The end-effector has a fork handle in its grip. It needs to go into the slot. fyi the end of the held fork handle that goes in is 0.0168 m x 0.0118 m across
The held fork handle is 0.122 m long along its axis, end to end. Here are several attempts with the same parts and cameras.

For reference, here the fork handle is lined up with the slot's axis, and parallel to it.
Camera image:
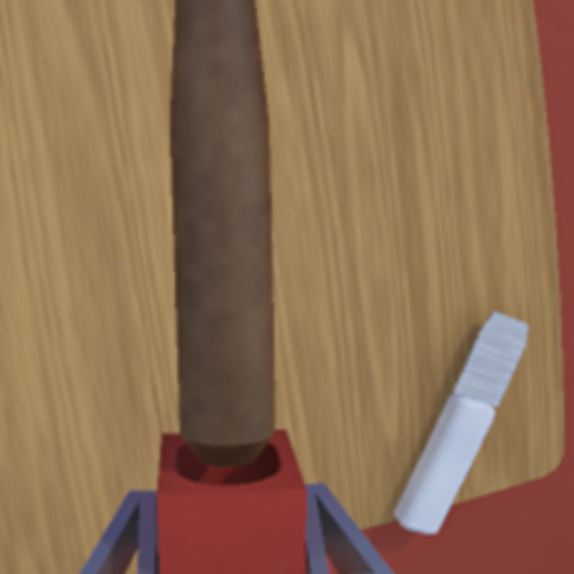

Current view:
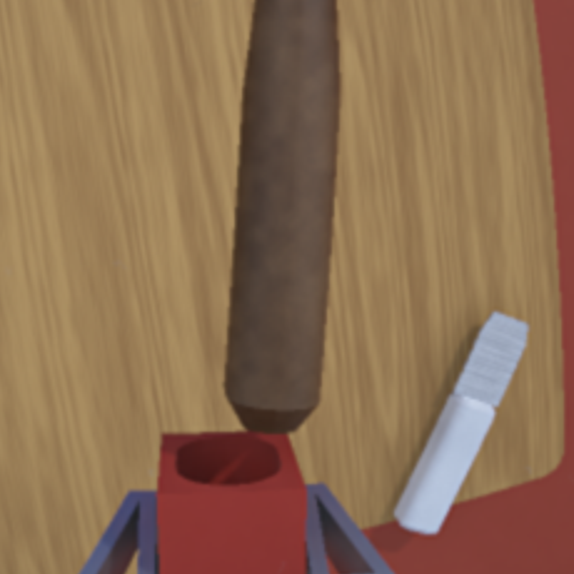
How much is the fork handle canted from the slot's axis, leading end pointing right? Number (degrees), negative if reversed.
-5

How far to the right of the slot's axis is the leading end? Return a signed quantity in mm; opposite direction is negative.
5.3

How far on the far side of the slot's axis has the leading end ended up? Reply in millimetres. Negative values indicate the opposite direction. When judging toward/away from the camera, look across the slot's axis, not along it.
1.6

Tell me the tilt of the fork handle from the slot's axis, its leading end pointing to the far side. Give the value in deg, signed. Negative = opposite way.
-3
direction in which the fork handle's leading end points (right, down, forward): [-0.06, 1.00, -0.02]

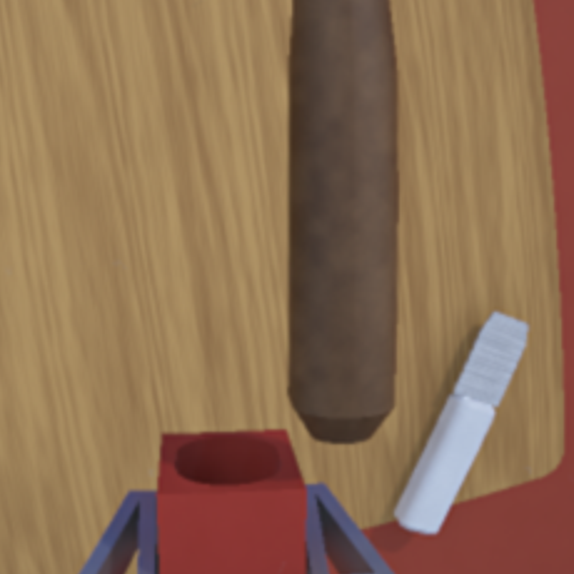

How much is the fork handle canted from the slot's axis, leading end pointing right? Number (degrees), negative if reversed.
-1

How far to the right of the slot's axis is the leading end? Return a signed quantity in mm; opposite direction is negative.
13.6

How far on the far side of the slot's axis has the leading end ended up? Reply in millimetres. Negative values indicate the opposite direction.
-7.8

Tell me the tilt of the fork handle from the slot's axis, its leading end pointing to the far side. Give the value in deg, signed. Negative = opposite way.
-2
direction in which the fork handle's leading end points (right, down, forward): [0.00, 1.00, -0.01]

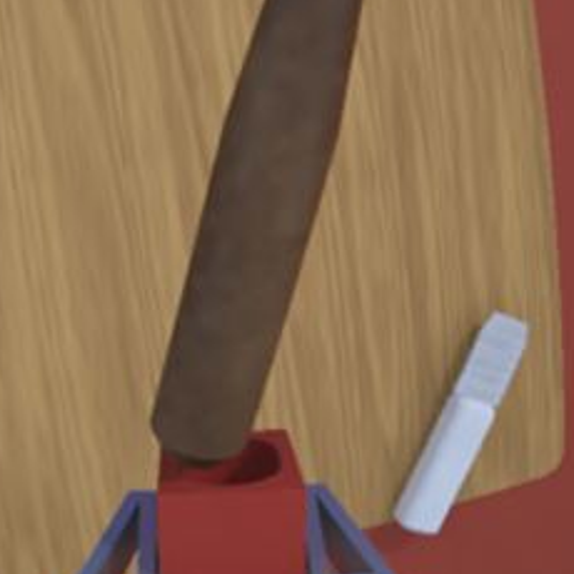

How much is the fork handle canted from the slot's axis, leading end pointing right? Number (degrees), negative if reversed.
-15

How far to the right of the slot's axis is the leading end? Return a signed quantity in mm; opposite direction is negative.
-3.9

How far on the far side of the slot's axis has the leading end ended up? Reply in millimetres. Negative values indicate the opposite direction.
-2.2

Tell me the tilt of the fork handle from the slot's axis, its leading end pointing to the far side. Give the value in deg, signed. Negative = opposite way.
15
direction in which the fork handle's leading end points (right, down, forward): [-0.22, 0.93, 0.28]

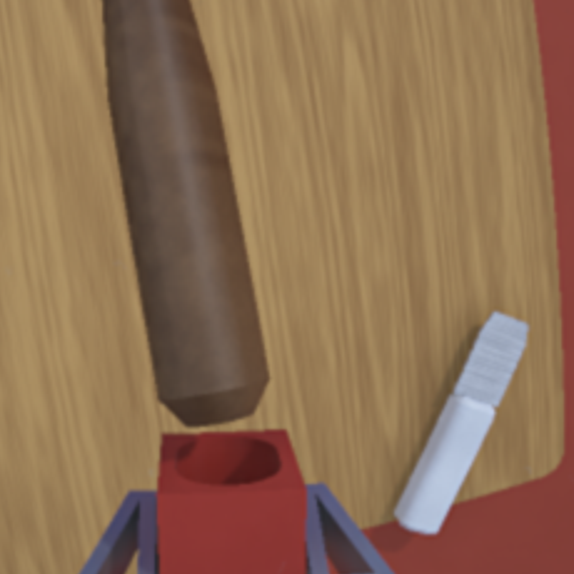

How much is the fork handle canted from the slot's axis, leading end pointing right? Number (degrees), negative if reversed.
9

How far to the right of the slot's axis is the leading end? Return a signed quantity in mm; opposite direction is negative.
-0.7

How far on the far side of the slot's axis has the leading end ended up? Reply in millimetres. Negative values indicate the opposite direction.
-2.1

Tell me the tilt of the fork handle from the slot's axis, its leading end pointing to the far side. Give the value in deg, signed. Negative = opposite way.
-13
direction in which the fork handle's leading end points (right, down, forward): [0.17, 0.96, -0.21]

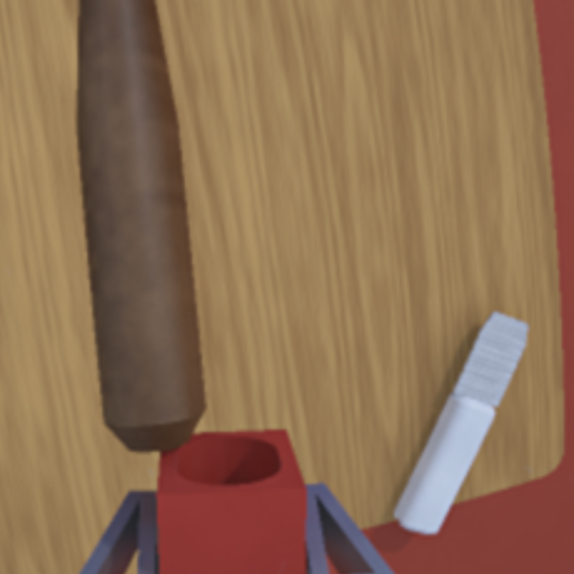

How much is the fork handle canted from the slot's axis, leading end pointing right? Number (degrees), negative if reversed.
4

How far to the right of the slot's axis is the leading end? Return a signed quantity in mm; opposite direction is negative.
-8.7

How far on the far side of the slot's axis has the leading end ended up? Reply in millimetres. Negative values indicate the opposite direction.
3.7

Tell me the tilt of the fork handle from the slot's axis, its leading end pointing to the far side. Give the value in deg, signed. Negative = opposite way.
-9
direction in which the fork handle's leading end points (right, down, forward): [0.10, 0.99, -0.13]

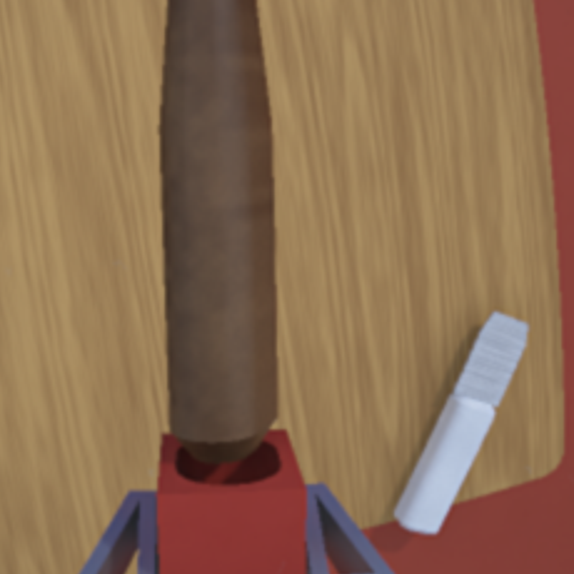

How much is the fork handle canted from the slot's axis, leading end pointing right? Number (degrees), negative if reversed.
0

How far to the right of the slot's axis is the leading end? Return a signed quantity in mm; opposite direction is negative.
-0.3

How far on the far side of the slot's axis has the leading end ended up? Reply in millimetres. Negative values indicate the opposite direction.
3.0

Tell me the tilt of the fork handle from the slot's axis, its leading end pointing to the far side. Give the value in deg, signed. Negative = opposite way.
0
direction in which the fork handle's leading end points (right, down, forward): [0.03, 1.00, 0.03]

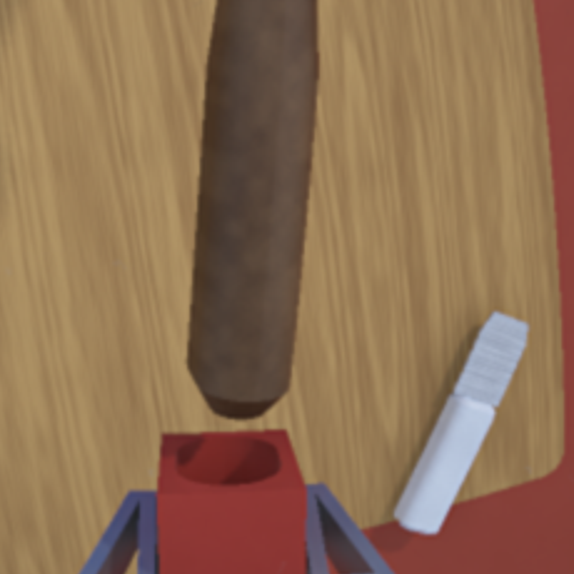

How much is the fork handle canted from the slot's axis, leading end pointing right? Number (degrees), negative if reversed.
-6

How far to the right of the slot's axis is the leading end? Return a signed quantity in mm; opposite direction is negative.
1.0

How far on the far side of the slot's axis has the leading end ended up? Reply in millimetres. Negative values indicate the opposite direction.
1.3

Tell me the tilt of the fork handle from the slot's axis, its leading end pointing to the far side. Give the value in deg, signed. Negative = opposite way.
7
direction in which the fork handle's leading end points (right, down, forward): [-0.06, 0.99, 0.15]
